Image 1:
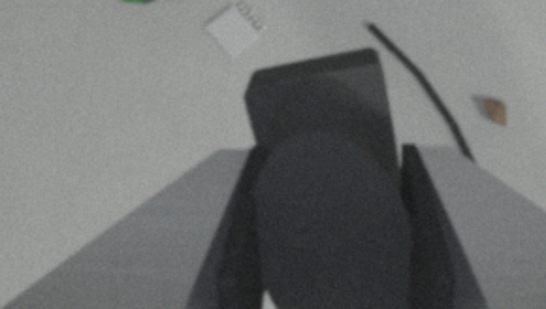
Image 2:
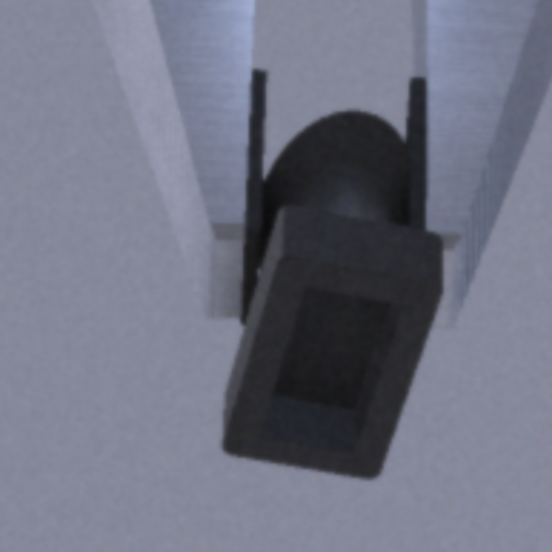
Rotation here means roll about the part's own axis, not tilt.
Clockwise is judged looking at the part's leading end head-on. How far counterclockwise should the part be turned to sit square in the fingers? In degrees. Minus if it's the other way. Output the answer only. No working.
11

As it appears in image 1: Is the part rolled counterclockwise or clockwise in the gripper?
Counterclockwise

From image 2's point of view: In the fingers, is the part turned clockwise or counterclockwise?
Clockwise

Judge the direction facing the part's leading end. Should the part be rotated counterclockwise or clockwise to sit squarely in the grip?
Counterclockwise
